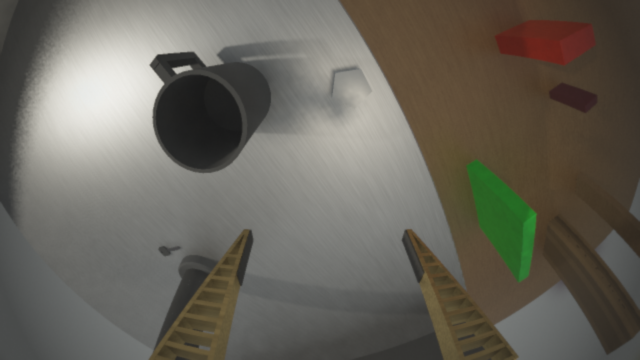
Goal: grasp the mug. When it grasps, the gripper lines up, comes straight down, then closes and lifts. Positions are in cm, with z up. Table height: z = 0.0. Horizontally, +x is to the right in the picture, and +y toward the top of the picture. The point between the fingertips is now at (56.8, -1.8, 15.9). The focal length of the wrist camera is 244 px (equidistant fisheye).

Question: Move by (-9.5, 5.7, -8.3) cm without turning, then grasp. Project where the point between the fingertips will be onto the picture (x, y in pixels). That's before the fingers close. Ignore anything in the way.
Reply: (208, 110)

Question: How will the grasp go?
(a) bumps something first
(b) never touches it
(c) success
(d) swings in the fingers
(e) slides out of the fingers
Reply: c
